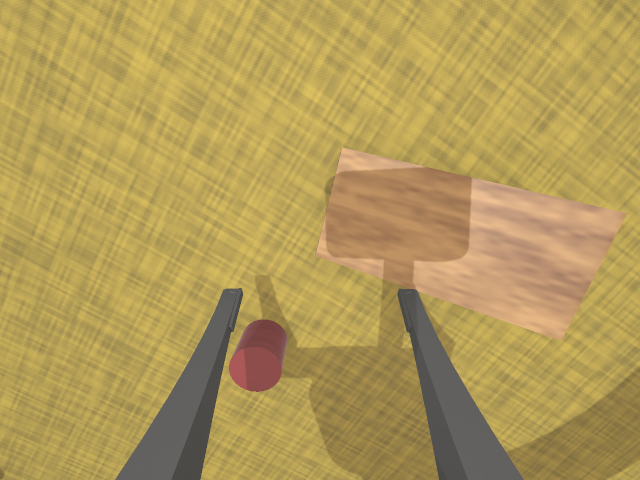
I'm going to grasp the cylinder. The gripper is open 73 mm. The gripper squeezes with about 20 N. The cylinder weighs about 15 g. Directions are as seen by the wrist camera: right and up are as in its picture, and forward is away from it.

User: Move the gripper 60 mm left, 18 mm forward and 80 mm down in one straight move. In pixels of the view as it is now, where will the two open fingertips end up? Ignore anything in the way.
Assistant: (139, 434) and (276, 435)

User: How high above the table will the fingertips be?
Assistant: 36 mm

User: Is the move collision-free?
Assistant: Yes.
